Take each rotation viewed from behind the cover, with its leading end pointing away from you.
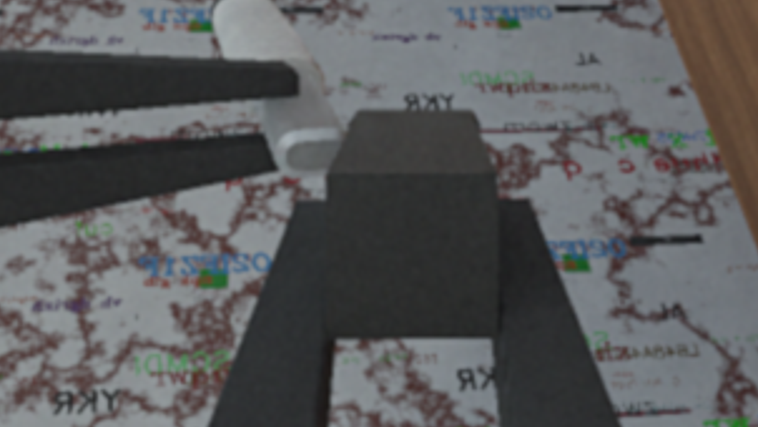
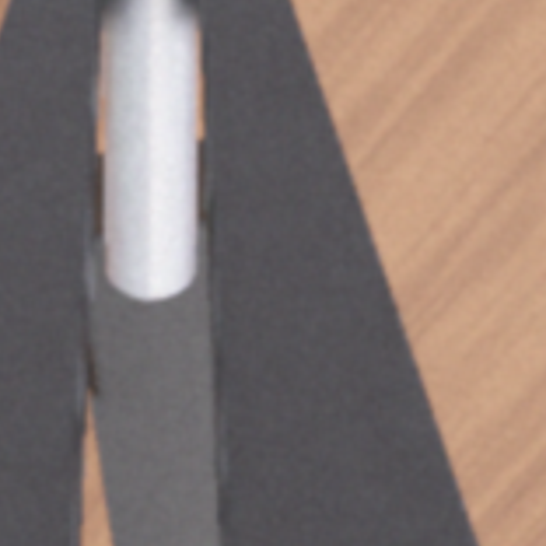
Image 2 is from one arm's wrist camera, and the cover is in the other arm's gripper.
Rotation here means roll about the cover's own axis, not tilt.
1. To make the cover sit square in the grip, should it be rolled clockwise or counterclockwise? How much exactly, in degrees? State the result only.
0.0°
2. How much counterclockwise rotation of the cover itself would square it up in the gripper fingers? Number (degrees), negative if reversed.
0.0
